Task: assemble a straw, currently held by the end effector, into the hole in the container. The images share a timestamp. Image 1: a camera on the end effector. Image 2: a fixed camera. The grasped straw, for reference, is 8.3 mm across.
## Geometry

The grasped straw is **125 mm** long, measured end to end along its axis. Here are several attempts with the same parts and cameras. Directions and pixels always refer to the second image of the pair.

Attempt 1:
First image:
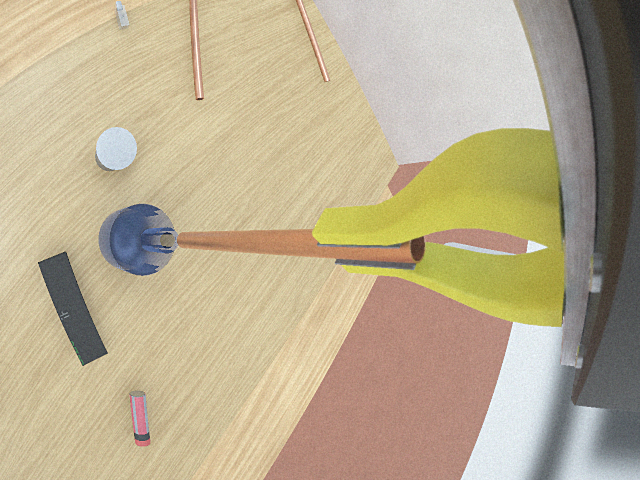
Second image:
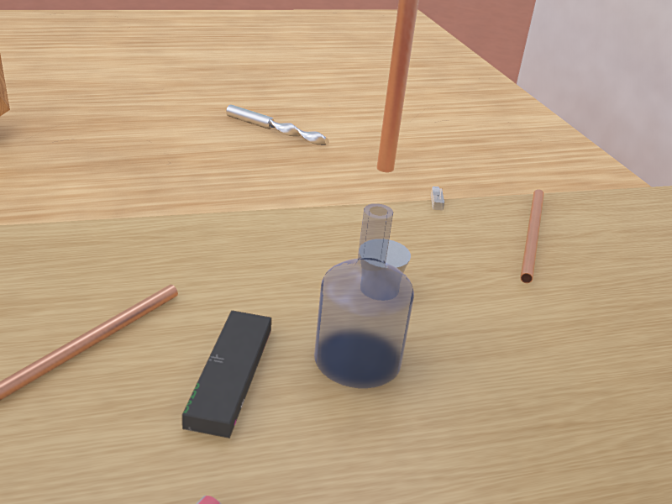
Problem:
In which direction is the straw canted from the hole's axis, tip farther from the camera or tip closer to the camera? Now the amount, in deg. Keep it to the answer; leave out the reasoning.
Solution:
0°
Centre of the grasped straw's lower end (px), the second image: (385, 168)
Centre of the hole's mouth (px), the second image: (378, 211)

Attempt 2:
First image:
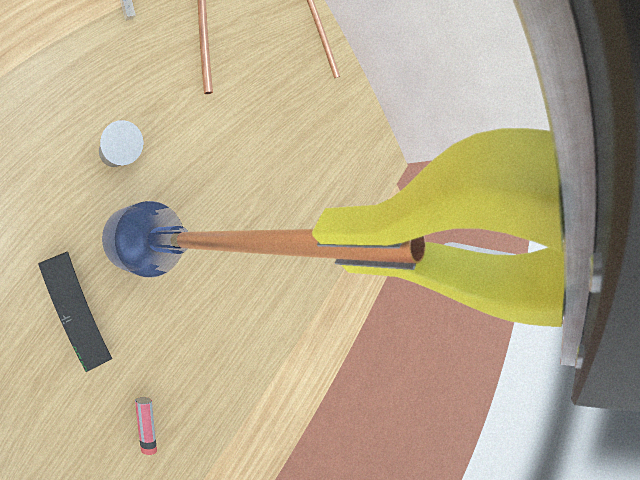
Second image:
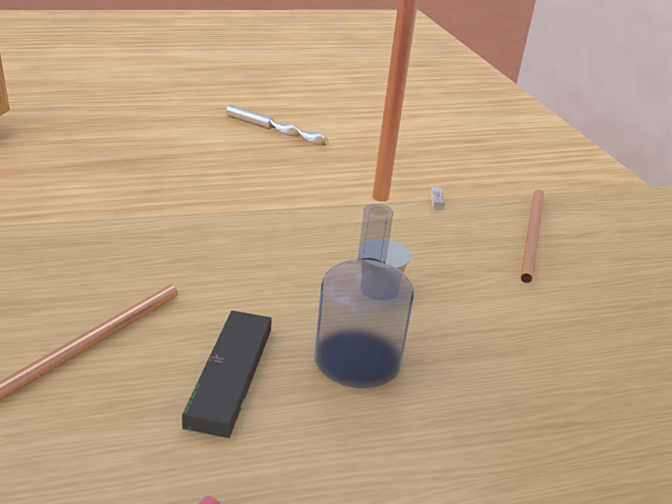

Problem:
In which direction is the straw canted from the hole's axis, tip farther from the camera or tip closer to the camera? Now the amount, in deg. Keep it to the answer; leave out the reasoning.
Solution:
0°
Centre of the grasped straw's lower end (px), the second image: (380, 197)
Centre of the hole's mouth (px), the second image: (378, 211)

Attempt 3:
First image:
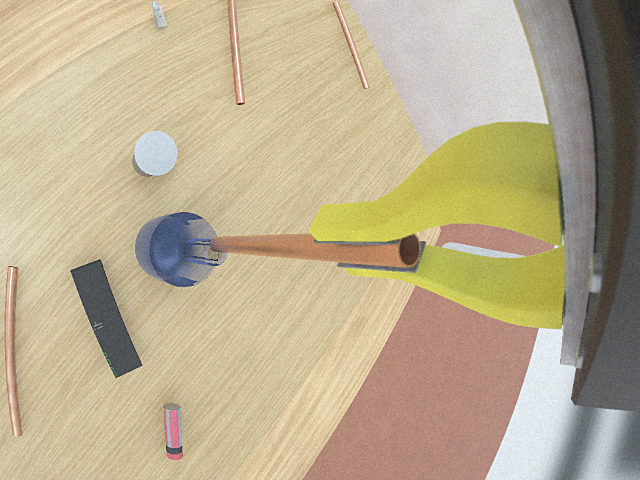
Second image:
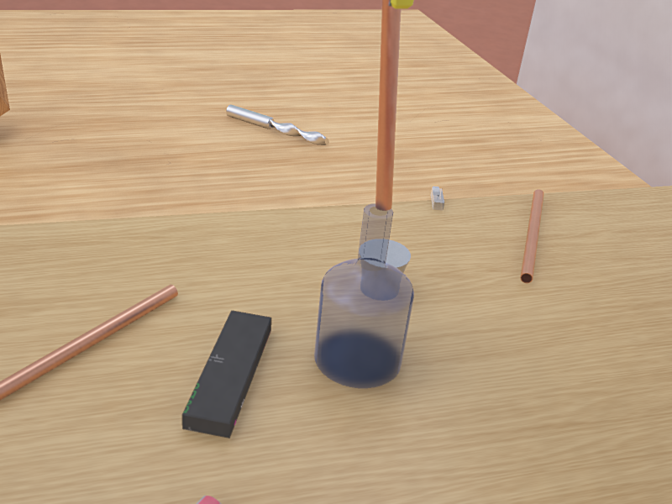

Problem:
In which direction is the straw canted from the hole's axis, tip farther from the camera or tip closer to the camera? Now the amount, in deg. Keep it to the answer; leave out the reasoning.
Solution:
Closer, 2°
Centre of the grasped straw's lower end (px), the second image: (383, 206)
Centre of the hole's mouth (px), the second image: (378, 211)
